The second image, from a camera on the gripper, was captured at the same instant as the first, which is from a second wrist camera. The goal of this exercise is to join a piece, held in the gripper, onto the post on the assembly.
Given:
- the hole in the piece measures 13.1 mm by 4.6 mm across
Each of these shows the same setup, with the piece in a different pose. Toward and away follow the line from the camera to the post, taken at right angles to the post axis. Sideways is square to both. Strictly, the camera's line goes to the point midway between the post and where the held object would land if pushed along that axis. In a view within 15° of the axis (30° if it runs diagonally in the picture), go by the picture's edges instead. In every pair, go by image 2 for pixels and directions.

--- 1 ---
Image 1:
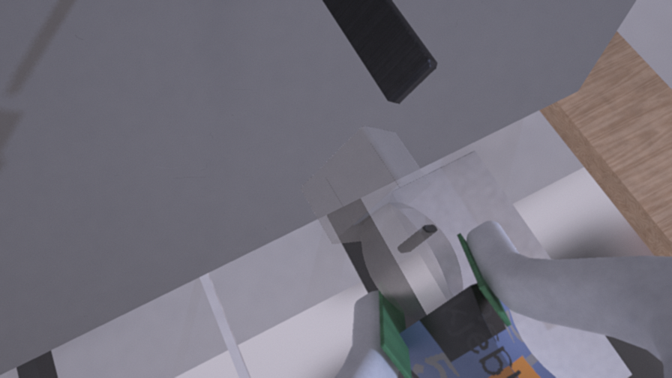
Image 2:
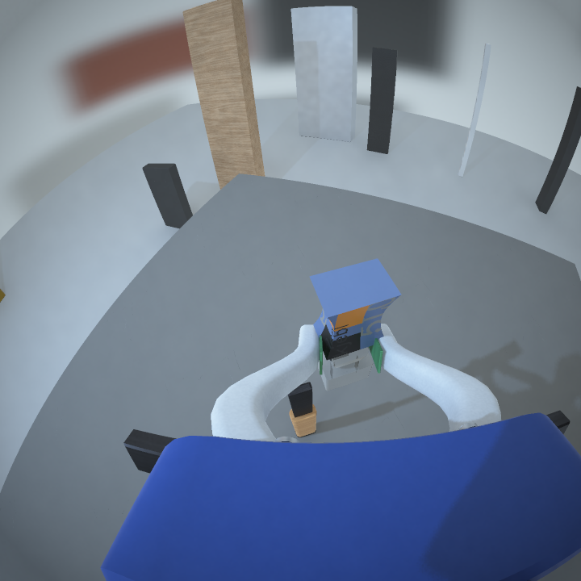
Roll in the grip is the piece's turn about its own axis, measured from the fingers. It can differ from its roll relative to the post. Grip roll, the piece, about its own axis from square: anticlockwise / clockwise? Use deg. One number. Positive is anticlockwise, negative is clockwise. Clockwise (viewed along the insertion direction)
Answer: 17

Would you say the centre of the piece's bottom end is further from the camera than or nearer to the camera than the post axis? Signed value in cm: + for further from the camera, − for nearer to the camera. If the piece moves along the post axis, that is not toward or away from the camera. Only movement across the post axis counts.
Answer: 0.94

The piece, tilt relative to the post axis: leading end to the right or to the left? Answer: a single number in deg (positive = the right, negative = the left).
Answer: 2
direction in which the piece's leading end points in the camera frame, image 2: [0.09, 0.64, 0.76]

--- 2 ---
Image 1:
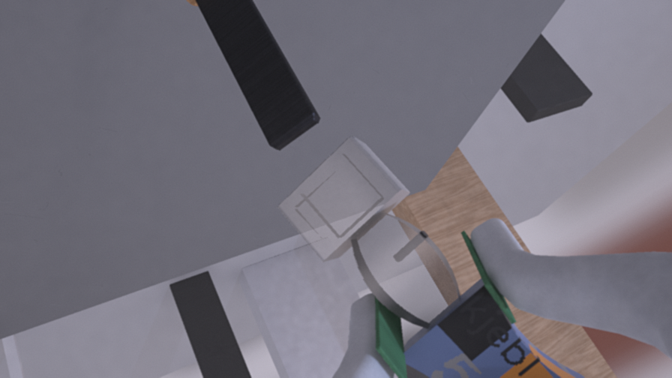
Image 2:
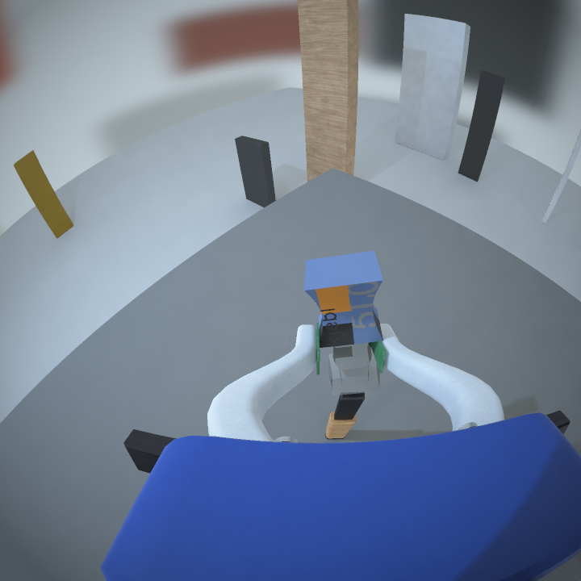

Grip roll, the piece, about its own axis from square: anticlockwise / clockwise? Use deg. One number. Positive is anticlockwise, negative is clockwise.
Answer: -1

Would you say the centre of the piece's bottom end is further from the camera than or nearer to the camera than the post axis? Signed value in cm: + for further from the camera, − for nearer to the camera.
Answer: 0.41

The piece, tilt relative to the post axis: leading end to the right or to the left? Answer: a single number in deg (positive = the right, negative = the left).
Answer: 13
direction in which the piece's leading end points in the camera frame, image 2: [0.22, 0.76, 0.61]
